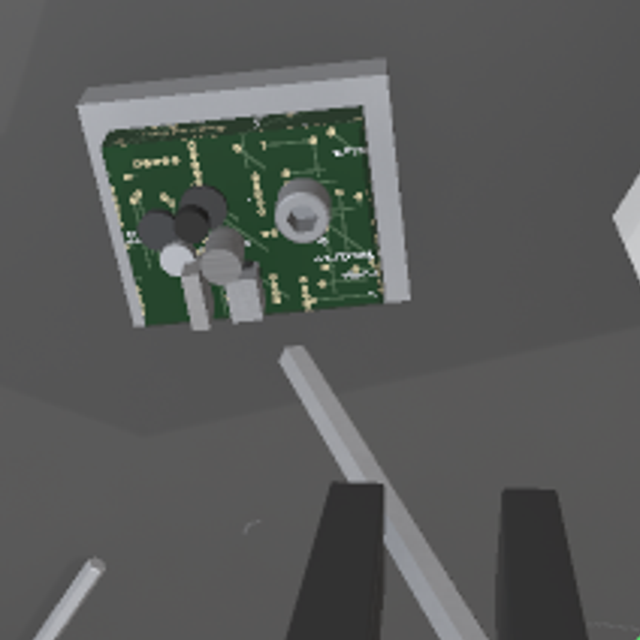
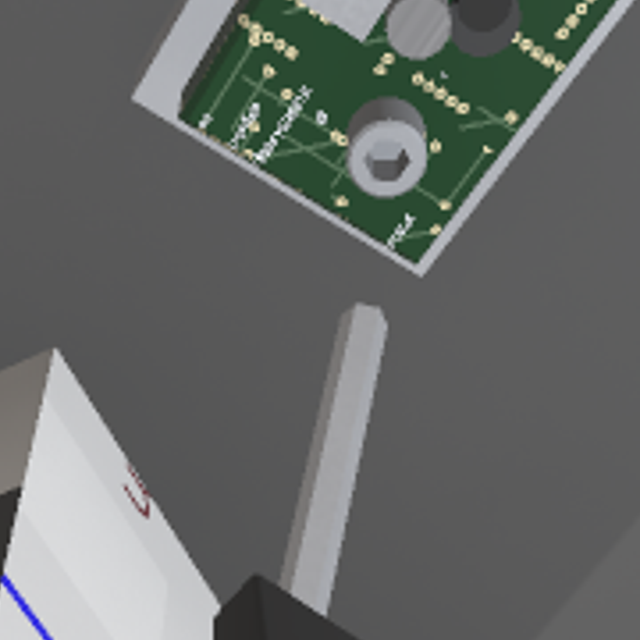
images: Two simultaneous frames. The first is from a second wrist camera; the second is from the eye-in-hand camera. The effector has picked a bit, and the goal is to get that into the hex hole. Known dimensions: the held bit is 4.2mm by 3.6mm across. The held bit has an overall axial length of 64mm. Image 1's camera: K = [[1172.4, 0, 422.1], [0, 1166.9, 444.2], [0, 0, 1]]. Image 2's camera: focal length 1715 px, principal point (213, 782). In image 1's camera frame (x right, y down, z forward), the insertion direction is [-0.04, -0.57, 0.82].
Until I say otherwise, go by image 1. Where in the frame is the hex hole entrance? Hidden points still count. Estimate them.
(302, 219)

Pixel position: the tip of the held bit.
(294, 358)

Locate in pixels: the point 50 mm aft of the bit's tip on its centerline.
(437, 593)

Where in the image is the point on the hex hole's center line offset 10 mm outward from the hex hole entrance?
(299, 247)

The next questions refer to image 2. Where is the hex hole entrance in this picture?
(386, 161)

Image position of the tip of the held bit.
(364, 318)

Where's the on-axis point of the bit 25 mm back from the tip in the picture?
(315, 542)

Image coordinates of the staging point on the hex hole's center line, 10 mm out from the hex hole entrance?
(388, 205)

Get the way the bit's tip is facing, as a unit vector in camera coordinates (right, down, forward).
[0.20, -0.85, 0.48]

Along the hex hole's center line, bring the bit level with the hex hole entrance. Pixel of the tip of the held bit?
(361, 143)

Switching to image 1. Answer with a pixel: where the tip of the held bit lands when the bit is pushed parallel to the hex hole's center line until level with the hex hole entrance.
(304, 239)

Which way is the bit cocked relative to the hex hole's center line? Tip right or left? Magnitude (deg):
left, 18°

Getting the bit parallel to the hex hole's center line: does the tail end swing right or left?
left

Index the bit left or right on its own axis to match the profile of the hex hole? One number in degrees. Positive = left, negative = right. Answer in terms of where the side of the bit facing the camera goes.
6

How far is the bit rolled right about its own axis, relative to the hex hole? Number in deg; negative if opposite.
6

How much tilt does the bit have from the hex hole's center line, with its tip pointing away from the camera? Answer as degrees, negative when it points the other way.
5

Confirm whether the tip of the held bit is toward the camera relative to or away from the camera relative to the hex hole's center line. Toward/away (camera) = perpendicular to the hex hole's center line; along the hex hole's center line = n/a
away

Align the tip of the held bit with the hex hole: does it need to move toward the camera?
yes

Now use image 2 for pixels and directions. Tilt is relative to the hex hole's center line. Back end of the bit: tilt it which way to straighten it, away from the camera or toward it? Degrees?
Toward the camera, 15°

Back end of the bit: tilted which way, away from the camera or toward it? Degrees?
Away from the camera, 15°

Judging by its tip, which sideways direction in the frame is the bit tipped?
Right

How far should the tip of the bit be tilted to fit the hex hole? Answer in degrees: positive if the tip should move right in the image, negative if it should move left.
-10°
